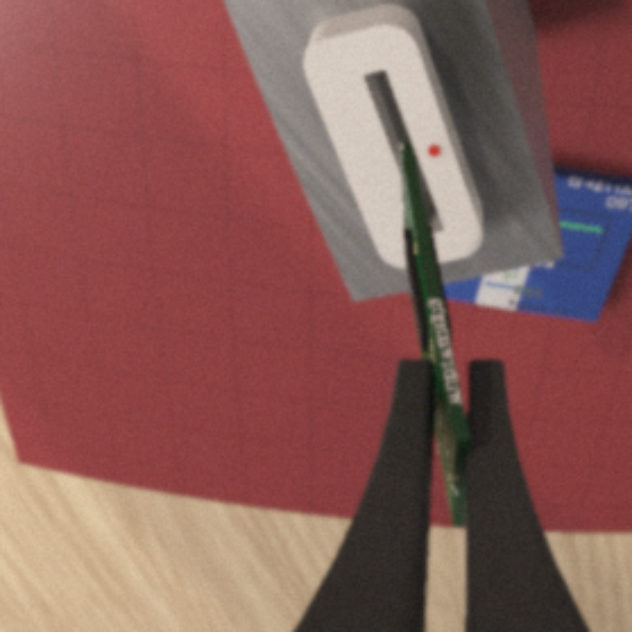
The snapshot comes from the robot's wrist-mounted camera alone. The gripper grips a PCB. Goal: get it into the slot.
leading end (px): (408, 207)
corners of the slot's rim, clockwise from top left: (362, 74), (385, 69), (444, 230), (424, 235)
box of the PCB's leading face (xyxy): [399, 140, 416, 264]
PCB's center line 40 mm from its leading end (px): (458, 473)
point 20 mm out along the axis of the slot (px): (395, 237)
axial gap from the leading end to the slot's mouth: 13.2 mm
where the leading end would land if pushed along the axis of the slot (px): (413, 156)
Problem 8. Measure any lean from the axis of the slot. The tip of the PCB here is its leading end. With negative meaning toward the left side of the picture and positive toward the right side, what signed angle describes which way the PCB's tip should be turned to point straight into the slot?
+13°
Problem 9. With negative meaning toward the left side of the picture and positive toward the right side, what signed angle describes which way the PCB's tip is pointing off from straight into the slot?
-13°
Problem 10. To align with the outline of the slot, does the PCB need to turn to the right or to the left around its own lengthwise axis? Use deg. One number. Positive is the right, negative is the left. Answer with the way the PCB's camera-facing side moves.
-16
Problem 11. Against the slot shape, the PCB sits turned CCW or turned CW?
CW
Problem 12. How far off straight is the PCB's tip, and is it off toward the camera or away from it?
16°, toward the camera
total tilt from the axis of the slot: 20°
